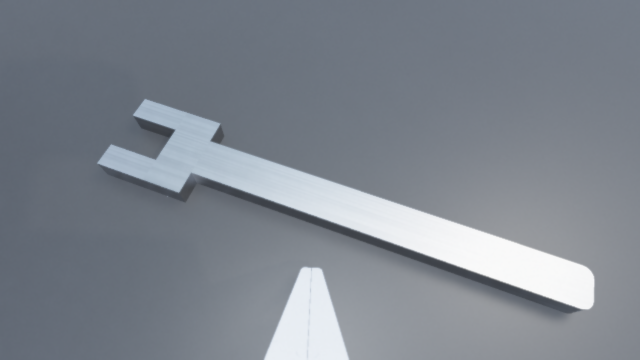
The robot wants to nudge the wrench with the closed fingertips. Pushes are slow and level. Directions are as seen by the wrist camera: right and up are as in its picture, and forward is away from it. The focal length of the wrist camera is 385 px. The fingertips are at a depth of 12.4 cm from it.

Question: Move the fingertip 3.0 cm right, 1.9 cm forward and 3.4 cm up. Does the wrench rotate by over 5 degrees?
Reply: Yes
